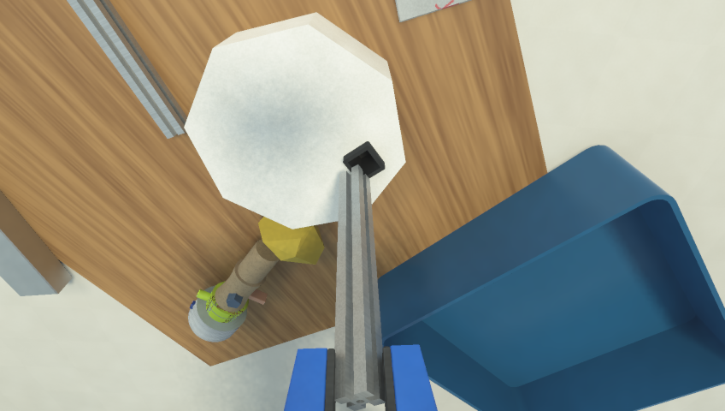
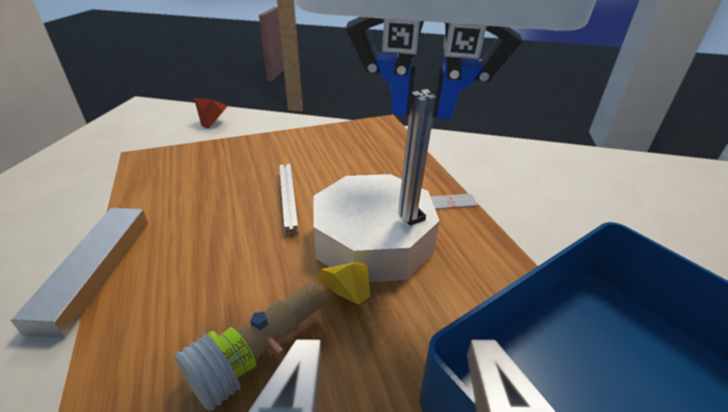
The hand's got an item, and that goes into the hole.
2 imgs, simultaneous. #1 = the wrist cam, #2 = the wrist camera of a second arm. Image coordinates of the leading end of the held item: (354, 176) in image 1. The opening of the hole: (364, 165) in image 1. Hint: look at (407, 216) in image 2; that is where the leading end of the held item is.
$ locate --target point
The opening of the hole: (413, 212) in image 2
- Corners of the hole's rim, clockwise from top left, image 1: (347, 162), (367, 150), (380, 167), (361, 179)
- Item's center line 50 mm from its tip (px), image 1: (356, 264)
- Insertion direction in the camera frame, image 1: [-0.01, -0.59, 0.81]
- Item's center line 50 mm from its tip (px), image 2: (415, 159)
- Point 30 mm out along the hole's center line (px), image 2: (417, 177)
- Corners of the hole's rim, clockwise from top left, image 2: (403, 210), (415, 206), (423, 214), (411, 219)
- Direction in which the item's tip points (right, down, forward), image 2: [-0.03, 0.73, 0.69]
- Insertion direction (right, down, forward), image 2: [-0.02, 0.80, 0.60]
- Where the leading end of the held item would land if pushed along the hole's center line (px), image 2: (407, 217)
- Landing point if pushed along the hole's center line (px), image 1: (354, 175)

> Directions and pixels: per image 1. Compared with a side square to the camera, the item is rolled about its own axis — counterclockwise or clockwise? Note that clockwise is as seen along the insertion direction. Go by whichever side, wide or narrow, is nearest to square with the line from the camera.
Counterclockwise

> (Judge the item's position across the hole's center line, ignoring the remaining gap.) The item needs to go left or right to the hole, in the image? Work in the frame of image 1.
Right

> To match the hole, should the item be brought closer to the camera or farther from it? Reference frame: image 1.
Closer

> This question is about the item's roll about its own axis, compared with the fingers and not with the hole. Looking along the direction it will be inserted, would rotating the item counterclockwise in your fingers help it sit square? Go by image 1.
No

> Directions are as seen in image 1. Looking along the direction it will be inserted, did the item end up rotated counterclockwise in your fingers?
Yes

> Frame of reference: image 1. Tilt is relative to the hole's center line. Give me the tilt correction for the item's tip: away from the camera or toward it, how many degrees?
Away from the camera, 6°

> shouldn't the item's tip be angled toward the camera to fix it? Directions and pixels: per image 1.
no
